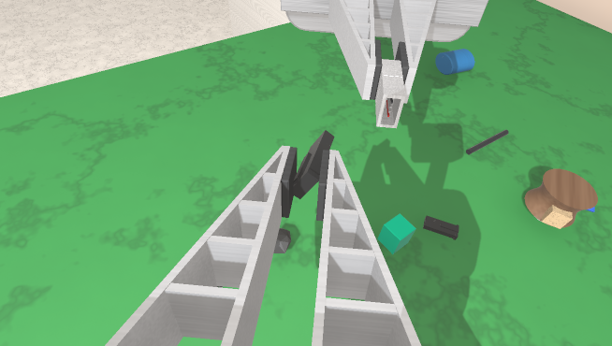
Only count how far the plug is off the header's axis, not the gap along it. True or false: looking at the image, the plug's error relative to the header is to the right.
False
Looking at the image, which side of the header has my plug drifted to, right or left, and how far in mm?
Left, 25.4 mm
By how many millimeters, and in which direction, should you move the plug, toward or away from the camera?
13.8 mm toward the camera
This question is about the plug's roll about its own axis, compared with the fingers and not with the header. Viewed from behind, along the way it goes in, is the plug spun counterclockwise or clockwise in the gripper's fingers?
clockwise
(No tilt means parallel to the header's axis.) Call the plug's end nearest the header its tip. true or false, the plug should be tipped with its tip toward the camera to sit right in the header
true
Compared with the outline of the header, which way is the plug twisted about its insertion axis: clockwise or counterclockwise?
It's twisted clockwise.
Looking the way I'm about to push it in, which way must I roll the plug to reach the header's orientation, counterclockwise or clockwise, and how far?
Counterclockwise, 31°.
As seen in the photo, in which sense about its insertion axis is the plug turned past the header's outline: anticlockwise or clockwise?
clockwise
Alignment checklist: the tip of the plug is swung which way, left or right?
right
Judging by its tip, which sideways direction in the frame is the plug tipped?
Right
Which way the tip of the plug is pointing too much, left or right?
It points too much to the right.
